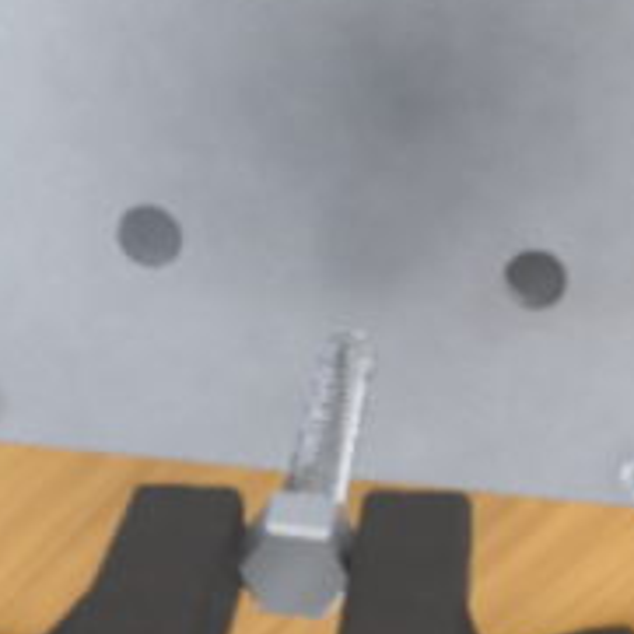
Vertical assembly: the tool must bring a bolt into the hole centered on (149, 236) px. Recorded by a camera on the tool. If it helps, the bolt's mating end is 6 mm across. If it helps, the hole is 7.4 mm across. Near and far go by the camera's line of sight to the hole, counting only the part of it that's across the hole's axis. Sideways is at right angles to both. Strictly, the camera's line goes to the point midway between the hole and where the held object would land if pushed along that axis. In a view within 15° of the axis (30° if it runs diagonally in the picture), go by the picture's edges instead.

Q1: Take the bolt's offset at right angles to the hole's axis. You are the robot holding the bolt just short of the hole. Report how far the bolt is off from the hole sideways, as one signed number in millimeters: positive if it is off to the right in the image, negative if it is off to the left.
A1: +24.9 mm

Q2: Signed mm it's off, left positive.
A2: -24.9 mm
